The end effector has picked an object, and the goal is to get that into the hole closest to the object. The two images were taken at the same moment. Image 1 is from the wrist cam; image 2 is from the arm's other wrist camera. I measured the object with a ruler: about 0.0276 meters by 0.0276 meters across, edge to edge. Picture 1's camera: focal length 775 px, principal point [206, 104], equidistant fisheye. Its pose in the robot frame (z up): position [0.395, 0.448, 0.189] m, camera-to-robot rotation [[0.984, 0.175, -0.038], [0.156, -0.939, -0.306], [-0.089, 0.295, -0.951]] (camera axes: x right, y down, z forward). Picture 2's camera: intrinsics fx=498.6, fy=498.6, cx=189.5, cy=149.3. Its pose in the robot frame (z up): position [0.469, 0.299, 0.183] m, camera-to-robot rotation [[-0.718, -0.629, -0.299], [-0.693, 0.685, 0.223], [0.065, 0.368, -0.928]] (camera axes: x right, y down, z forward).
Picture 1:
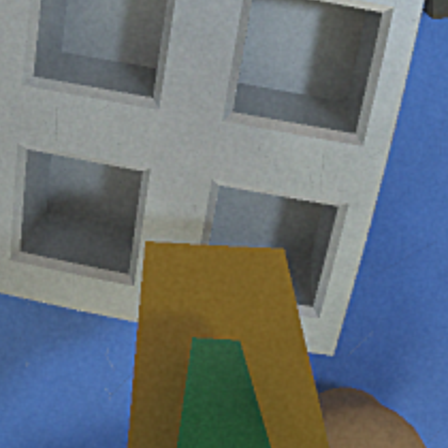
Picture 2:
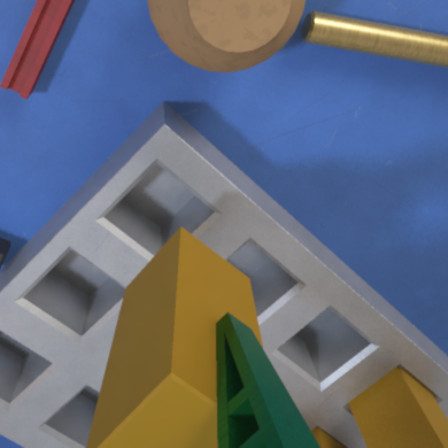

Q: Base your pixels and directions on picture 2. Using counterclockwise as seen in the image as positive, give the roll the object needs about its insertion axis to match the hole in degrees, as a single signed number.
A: -4
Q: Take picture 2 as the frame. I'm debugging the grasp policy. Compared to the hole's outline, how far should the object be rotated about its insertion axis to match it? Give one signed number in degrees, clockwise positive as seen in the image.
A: 4°
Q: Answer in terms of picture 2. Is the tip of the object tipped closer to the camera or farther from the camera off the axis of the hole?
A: Farther
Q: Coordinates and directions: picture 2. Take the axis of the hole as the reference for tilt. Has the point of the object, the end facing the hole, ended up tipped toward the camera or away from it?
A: Away from it
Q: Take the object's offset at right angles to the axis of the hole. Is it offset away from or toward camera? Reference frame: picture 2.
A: Away
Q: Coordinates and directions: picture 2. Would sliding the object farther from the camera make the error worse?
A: Yes
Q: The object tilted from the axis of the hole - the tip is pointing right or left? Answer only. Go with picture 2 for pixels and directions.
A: Right
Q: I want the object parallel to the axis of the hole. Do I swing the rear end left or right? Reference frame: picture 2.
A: Right
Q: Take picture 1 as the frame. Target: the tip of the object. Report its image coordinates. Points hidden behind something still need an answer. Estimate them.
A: [209, 301]
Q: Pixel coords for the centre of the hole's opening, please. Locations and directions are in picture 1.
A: [267, 252]
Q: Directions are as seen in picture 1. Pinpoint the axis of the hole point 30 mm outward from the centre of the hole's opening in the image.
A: [265, 321]
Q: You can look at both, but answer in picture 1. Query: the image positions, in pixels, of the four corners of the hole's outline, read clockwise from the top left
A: [218, 188], [339, 209], [313, 311], [200, 292]
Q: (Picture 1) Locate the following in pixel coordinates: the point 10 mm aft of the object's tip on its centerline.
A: [210, 329]
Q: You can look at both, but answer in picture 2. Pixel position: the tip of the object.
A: [187, 282]
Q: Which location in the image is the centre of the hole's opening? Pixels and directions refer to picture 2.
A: [159, 217]
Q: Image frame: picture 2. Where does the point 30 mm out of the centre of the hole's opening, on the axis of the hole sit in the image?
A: [160, 266]
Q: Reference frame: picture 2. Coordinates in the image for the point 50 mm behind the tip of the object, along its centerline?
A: [183, 405]
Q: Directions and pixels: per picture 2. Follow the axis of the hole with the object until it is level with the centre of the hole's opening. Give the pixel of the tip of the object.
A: [182, 237]
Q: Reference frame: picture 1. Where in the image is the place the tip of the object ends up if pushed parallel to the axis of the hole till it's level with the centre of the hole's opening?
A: [218, 242]
